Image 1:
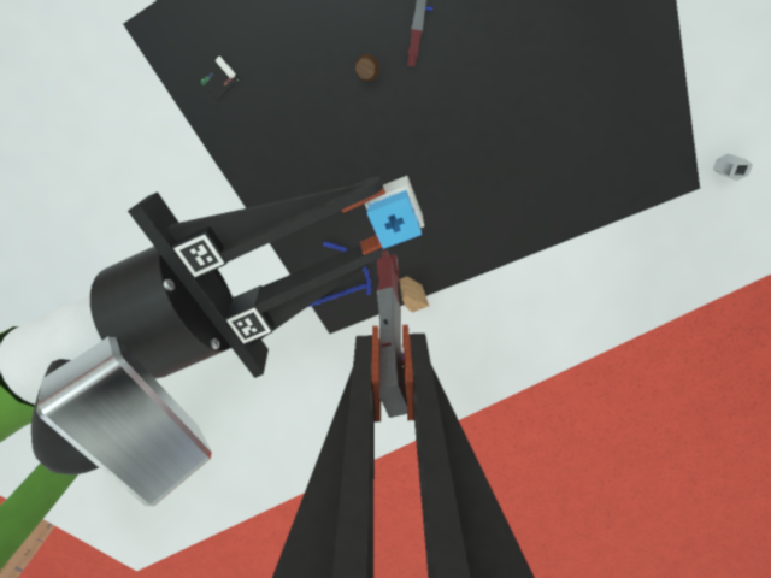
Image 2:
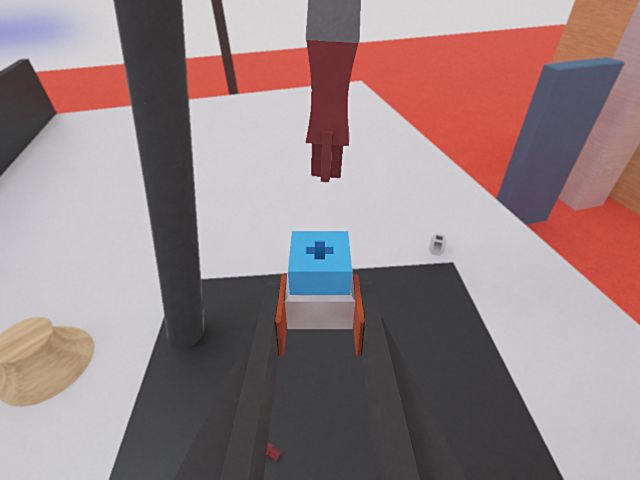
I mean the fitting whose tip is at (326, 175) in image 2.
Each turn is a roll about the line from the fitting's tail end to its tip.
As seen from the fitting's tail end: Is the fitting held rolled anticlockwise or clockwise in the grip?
anticlockwise

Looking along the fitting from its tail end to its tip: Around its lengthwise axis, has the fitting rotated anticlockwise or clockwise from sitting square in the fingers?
anticlockwise

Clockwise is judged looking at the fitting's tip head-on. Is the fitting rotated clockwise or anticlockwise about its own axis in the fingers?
clockwise
